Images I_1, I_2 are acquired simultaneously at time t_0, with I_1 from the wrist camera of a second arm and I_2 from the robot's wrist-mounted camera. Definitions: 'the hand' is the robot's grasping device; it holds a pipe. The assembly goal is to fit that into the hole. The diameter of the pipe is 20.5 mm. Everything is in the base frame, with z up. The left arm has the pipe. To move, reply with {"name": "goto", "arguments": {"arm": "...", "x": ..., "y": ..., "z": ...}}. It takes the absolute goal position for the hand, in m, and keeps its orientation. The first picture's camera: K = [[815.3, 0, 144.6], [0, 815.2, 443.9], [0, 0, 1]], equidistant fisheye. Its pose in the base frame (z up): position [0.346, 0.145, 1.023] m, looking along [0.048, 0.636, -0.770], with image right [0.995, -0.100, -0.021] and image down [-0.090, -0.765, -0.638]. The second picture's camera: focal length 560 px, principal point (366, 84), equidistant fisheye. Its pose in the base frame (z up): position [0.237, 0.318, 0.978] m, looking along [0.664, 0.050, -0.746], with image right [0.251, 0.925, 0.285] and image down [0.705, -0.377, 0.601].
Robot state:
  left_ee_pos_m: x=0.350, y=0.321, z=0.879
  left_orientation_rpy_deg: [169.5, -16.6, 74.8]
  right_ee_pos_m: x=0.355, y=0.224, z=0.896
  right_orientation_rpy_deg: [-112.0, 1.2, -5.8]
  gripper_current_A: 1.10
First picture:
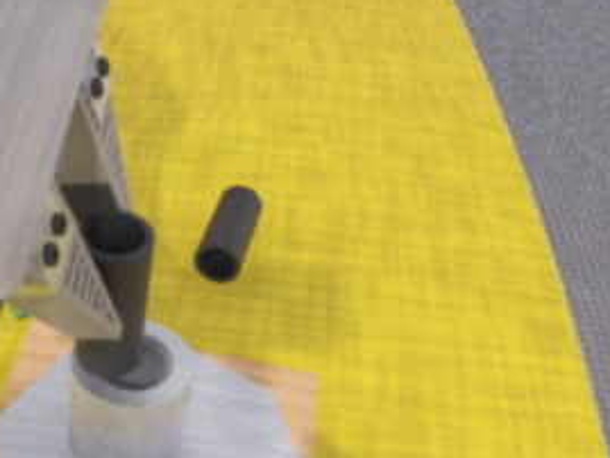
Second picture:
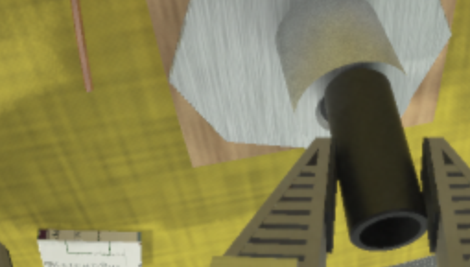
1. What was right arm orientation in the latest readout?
[-112.0, 1.2, -5.8]
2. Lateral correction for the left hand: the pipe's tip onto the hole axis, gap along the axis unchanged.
{"name": "goto", "arguments": {"arm": "left", "x": 0.357, "y": 0.319, "z": 0.878}}
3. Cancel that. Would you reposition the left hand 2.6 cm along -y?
{"name": "goto", "arguments": {"arm": "left", "x": 0.350, "y": 0.295, "z": 0.879}}
